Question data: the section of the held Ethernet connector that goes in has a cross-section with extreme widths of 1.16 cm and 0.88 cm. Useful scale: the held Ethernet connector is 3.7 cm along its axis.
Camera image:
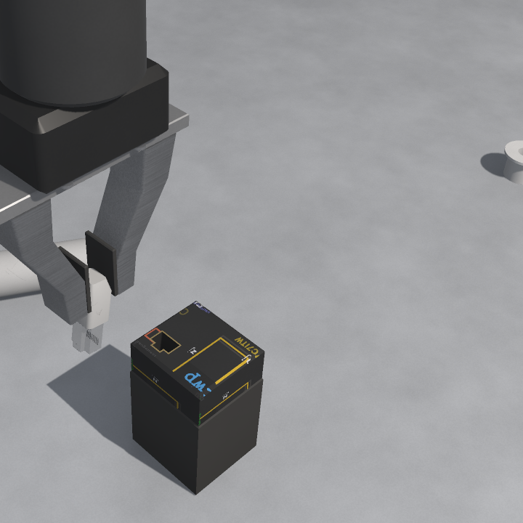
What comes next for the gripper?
Tilt the held Ethernet connector's back end 7 deg left and 6 deg toward the camera, pivoting on its lower end. Shift the held Ethernet connector 34.7 mm right and 12.1 mm away from the camera. Then slide it straight in.
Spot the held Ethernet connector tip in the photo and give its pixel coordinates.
(86, 344)
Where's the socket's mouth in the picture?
(165, 342)
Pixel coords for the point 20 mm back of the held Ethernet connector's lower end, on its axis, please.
(89, 308)
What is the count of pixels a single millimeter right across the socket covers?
2.2
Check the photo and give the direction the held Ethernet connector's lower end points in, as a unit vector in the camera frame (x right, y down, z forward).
[-0.17, 0.81, 0.55]
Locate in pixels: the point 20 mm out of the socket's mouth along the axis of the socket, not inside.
(165, 311)
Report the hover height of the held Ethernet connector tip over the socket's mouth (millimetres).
14.0
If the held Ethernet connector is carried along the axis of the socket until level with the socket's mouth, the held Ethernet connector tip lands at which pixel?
(88, 366)
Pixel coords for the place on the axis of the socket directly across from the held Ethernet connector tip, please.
(165, 320)
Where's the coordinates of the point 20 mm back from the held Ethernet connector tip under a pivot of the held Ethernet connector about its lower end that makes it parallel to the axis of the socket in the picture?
(83, 311)
